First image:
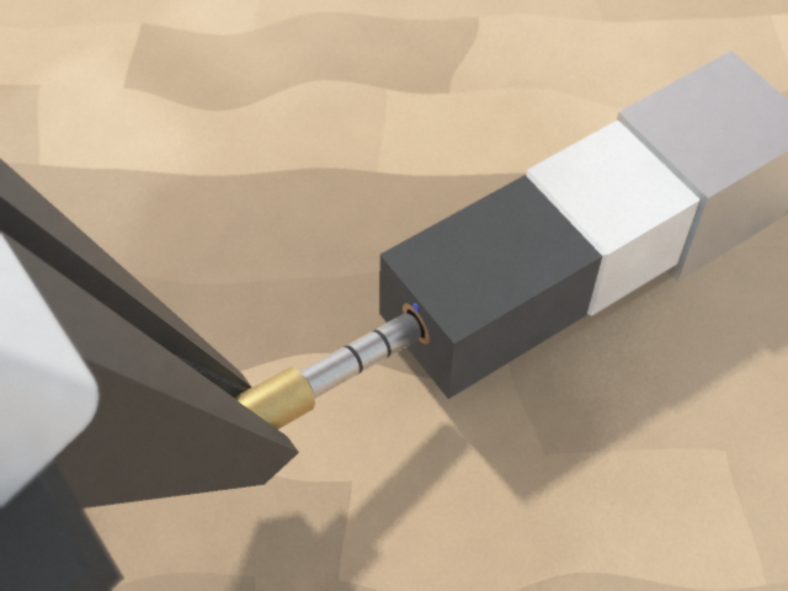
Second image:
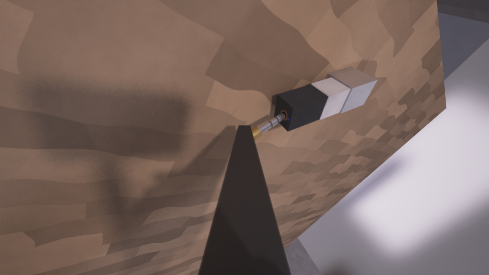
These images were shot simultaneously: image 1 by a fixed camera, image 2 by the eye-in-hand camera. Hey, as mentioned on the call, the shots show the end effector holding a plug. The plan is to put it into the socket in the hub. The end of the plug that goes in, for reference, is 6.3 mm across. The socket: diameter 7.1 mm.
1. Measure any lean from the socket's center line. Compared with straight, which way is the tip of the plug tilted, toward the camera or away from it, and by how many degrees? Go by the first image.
Away from the camera, 11.5°
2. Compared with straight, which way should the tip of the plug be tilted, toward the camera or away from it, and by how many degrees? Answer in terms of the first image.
Toward the camera, 11.5°
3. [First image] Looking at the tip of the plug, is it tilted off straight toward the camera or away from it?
Away
